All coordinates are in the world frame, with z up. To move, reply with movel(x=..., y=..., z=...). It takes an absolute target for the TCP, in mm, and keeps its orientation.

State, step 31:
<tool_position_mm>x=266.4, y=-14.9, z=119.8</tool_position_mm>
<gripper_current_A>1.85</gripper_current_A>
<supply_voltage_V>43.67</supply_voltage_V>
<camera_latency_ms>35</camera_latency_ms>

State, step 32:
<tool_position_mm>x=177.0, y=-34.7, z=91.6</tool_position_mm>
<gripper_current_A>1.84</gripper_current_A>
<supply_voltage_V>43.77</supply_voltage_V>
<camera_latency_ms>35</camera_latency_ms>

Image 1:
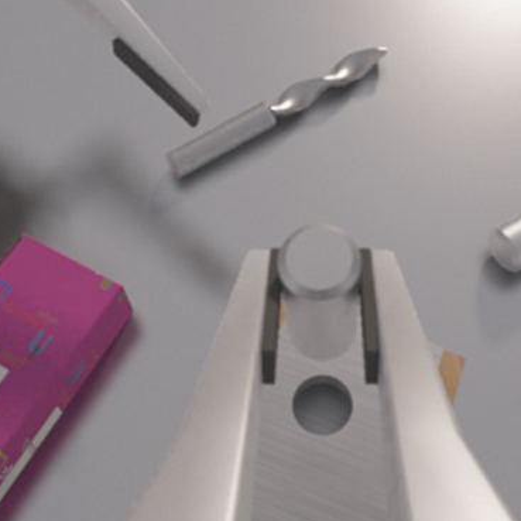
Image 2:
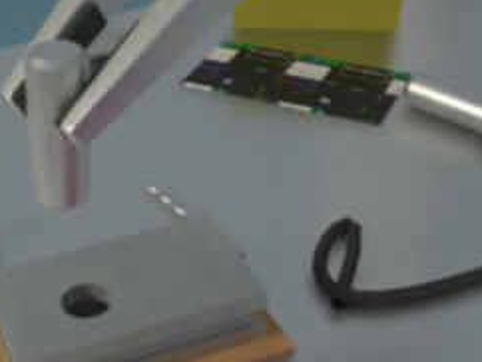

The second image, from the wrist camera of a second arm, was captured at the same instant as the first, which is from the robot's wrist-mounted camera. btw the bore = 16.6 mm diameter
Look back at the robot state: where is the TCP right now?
x=177.0, y=-34.7, z=91.6

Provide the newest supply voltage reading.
43.77 V

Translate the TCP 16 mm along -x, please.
movel(x=161.0, y=-34.7, z=91.6)
